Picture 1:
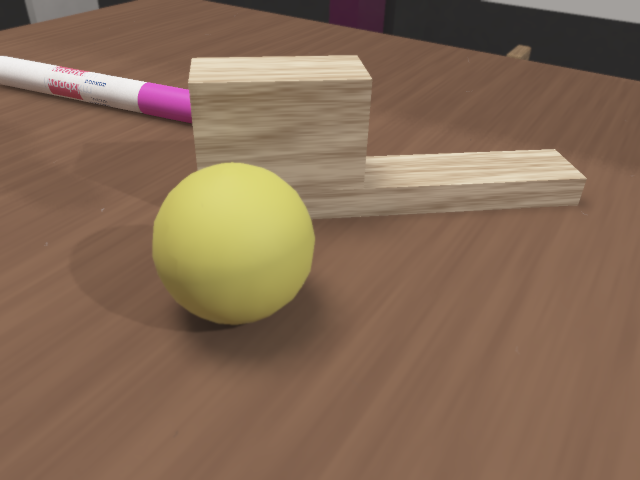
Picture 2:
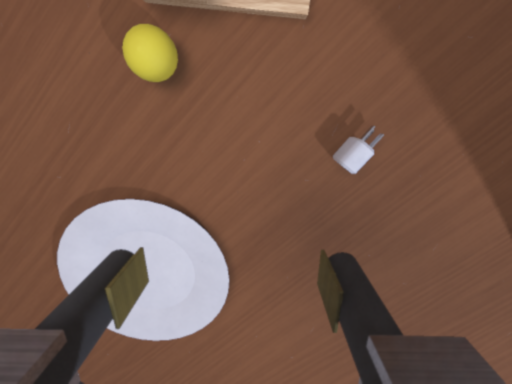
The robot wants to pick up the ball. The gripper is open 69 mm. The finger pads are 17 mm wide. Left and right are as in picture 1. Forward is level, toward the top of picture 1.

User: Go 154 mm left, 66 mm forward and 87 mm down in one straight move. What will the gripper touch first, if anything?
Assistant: Nothing
